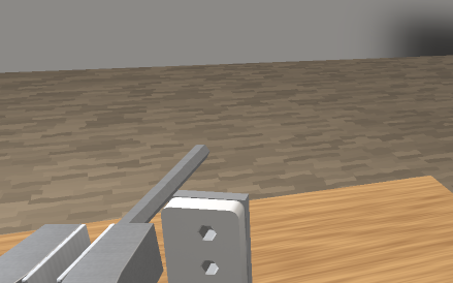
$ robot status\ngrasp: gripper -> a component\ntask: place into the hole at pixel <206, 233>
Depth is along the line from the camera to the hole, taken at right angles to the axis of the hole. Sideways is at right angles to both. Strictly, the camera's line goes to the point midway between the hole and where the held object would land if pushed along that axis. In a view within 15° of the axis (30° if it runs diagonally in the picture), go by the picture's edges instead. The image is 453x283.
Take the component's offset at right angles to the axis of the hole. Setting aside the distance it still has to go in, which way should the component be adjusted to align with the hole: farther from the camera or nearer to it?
Farther

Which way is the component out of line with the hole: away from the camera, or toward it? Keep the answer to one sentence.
It is out of line toward the camera.

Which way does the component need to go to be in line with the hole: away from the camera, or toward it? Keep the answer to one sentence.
It needs to go away from the camera.

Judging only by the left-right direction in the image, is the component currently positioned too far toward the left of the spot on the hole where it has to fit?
Yes

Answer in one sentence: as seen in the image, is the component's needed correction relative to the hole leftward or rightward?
Its needed correction is rightward.

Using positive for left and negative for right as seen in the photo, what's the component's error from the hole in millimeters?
+20.8 mm
